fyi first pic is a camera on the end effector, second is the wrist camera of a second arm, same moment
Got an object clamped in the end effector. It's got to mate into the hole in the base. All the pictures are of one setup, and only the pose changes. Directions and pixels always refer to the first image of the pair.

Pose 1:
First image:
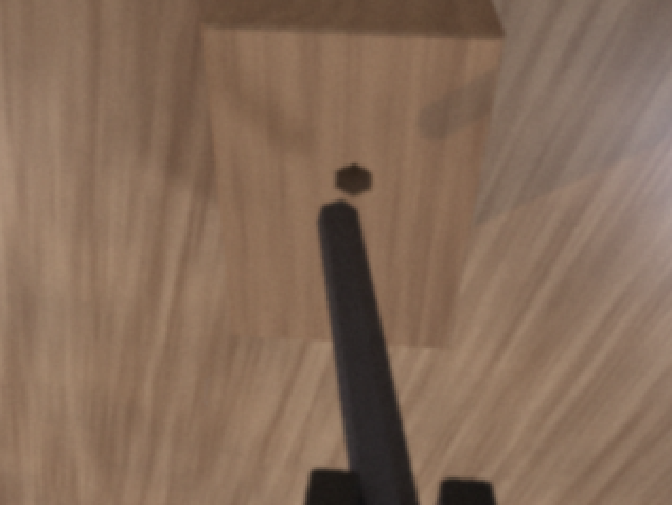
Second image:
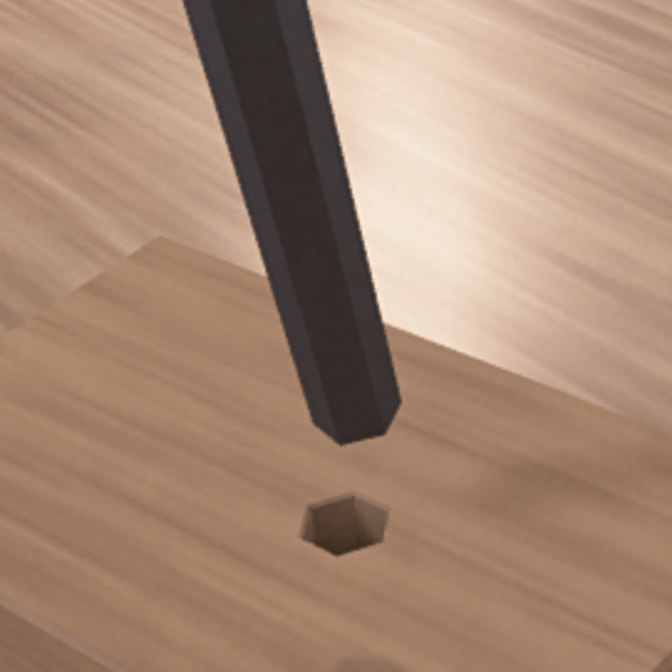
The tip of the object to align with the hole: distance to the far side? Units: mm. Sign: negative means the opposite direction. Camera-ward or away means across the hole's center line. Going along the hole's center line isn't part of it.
0.4
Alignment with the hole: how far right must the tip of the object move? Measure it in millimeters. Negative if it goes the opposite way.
3.1
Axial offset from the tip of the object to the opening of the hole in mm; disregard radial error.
11.7 mm

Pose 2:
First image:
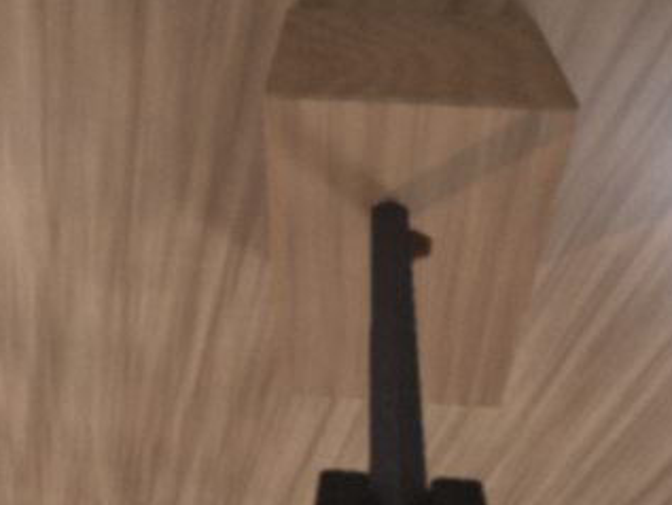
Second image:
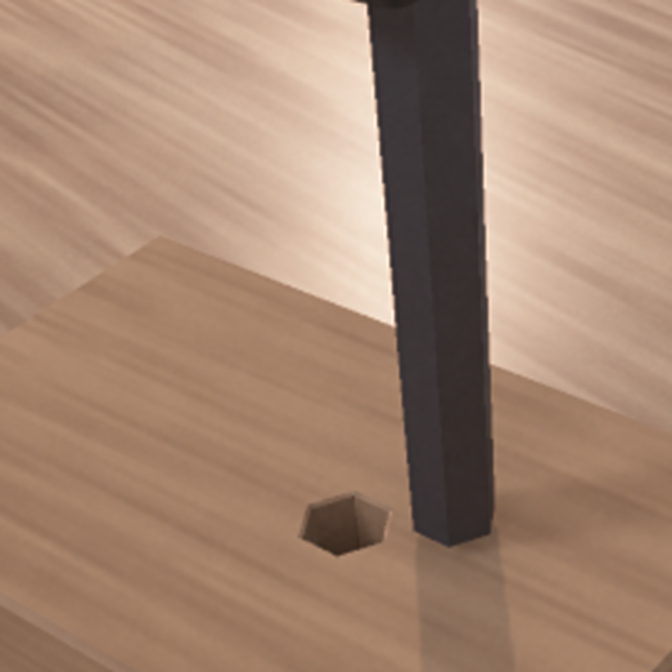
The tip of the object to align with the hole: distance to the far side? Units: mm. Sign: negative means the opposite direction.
10.2
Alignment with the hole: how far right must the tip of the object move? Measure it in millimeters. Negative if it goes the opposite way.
4.6
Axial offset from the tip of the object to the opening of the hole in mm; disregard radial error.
1.1 mm

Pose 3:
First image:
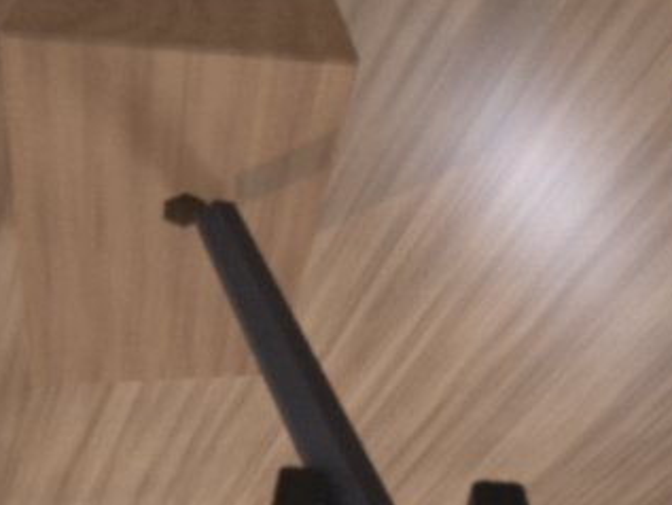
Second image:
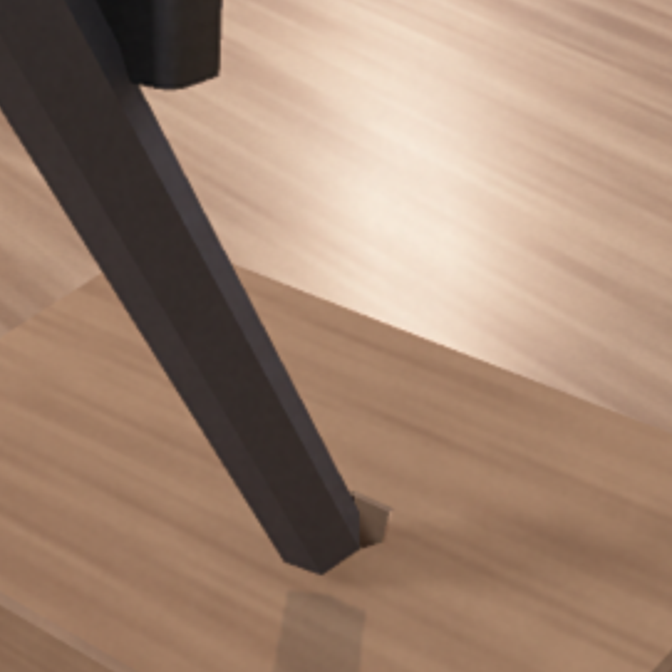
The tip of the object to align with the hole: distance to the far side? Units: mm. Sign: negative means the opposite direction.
1.7
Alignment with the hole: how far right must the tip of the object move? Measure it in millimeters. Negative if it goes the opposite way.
-5.8
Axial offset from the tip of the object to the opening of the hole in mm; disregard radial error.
3.2 mm

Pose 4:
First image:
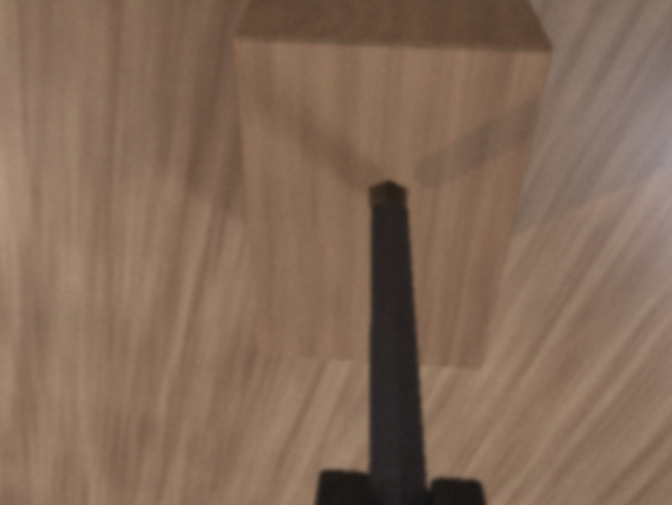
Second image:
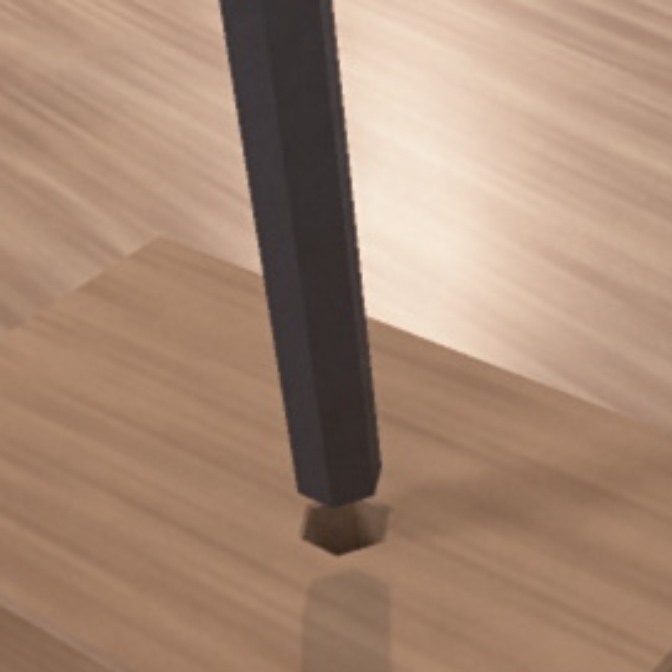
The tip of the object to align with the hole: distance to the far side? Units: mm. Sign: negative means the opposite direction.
0.0
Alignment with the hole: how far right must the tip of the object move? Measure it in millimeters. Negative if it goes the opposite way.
0.0
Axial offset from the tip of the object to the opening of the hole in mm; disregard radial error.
5.5 mm
